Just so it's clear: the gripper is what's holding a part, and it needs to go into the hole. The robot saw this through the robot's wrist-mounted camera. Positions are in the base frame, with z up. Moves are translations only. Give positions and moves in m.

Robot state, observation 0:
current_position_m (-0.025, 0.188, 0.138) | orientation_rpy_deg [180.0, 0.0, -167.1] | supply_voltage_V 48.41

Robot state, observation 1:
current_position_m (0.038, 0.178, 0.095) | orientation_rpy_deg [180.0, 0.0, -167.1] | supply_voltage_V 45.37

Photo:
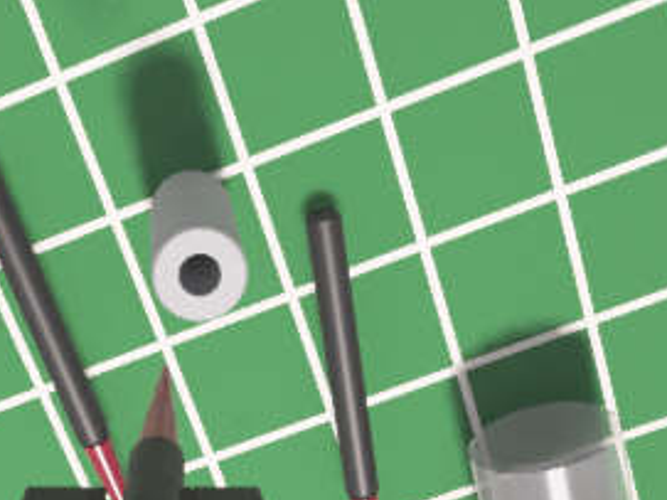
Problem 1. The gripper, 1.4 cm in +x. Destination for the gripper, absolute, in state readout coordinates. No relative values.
(0.052, 0.178, 0.095)
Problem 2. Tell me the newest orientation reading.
[180.0, 0.0, -167.1]
